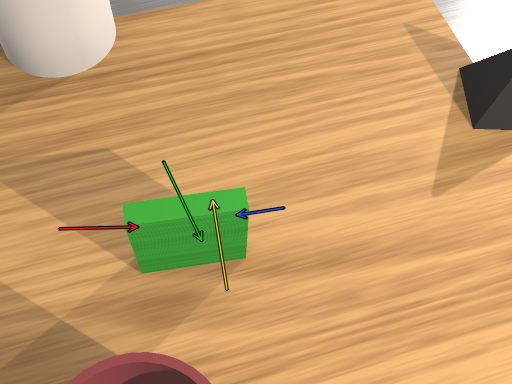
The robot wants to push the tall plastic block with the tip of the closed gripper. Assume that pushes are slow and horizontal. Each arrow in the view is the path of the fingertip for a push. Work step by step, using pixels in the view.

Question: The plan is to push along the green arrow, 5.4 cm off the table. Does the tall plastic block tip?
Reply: Center of mass: (189, 233)
Path: (163, 161) to (201, 240)
The push is 5.4 cm up, and the edge of the base is 0.7 cm past the center of mass.
Tipping takes table friction over about 0.1, and most tables have more.
Answer: Yes.
